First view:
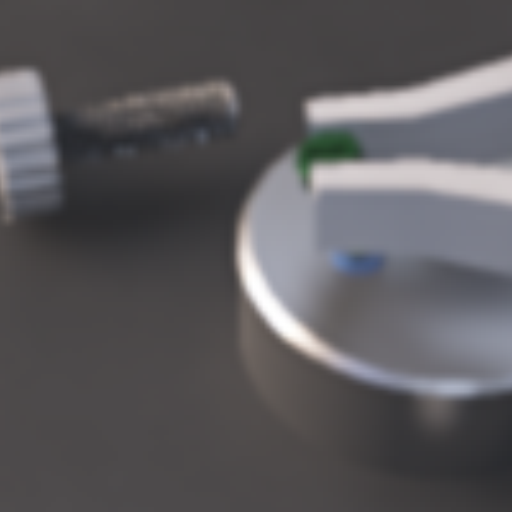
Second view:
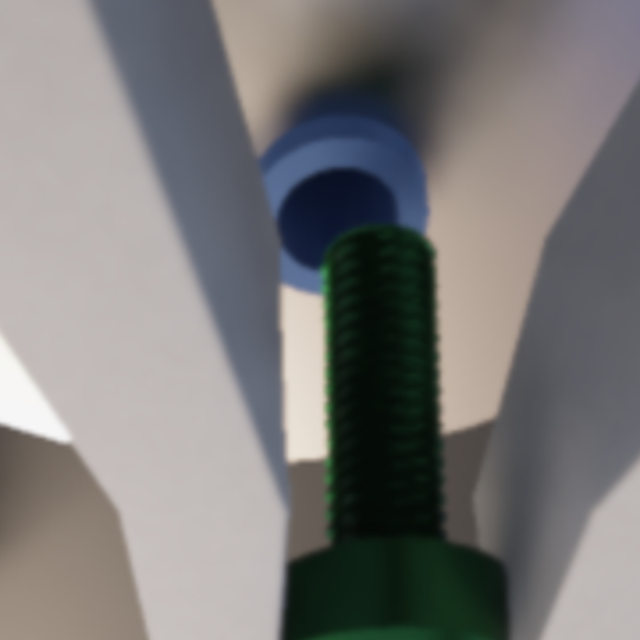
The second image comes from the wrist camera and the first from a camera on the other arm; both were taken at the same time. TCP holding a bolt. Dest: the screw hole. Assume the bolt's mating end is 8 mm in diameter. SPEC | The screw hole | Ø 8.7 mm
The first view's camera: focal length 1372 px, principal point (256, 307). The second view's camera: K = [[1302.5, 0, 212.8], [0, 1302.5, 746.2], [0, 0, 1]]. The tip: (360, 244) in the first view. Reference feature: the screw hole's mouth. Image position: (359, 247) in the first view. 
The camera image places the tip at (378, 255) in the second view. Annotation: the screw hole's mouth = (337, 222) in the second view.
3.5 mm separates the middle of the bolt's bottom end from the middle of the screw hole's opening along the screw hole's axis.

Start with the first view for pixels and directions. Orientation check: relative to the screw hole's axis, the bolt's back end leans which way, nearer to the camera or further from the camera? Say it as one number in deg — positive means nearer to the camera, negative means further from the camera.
2
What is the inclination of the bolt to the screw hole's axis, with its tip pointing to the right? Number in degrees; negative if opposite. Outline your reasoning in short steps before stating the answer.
Tip at (360, 244)
30 mm back along its center line: (326, 151)
If it were straight, that would be at (370, 146)
The difference has a component of 43.2 px to the left
At about 4.6 px/mm, that's 43.2 / 4.6 = 9.4 mm
Its back end leans asin(9.4 / 30) = 18° that way, so its tip points to the right
=> 18
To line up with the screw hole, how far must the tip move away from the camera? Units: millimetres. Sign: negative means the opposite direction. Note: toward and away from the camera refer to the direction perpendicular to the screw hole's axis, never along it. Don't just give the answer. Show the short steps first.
The first view: tip at (360, 244), screw hole at (359, 247)
The second view: tip at (378, 255), screw hole at (337, 222)
Let g be the gap along the axis, d the offset away from the first view's camera, and s the offset to the right in the first view
s ≈ 0.3 mm
In the first view it looks 0.6 mm out along the axis: 0.71 g + 0.7 d = 0.6
In the second view it looks 2.6 mm across the axis (right is positive): -0.96 d + 0.28 s = 2.6
Solving: g = 3.4 mm, d = -2.6 mm
=> 2.6
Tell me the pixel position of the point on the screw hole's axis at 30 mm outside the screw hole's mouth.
(368, 151)
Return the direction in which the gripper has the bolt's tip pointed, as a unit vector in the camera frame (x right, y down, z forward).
[0.30, 0.64, 0.70]
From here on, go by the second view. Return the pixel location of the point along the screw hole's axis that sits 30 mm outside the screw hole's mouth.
(363, 551)
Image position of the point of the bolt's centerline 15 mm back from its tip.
(384, 456)
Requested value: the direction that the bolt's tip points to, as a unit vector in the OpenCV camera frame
[0.01, -0.97, 0.23]
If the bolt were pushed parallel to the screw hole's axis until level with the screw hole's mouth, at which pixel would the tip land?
(375, 222)
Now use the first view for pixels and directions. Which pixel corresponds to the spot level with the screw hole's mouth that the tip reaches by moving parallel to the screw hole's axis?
(359, 255)
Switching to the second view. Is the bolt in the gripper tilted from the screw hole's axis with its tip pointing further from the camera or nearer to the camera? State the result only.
Nearer
